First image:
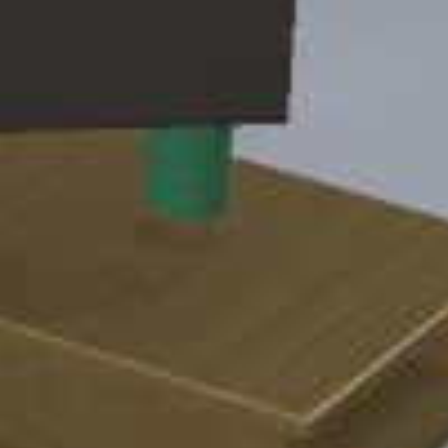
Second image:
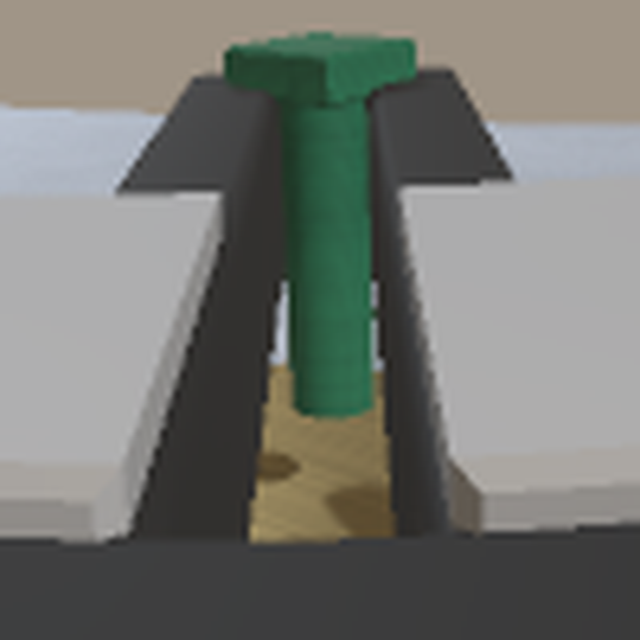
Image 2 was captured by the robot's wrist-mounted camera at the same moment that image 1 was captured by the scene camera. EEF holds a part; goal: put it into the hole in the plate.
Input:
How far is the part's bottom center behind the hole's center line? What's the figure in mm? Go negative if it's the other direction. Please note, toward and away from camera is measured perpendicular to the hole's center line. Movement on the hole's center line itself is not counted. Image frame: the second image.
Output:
-1

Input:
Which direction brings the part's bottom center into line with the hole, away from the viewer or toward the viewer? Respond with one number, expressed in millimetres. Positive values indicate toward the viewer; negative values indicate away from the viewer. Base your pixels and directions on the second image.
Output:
-1

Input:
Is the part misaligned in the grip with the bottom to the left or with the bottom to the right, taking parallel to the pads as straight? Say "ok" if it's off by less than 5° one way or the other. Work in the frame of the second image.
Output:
ok

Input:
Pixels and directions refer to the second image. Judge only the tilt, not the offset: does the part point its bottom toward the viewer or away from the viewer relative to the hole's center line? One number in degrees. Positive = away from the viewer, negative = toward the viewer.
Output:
0

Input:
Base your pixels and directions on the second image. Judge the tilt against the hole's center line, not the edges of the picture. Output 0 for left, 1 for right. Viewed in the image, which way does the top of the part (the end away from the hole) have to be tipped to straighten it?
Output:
1

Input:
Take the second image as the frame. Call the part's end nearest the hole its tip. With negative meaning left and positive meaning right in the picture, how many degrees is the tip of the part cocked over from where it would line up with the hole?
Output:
3°
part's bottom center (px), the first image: x=186, y=202
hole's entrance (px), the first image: x=173, y=233
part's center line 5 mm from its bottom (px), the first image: x=188, y=161
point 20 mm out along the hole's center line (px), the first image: x=183, y=74
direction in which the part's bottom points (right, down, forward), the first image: [-0.03, 0.87, 0.48]
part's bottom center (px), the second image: x=333, y=403
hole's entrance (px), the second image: x=257, y=466
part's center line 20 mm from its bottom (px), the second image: x=327, y=231
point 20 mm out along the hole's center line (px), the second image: x=257, y=300
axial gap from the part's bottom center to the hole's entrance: 8 mm
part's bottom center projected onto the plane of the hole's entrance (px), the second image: x=332, y=469
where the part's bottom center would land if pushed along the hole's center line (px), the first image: x=182, y=267
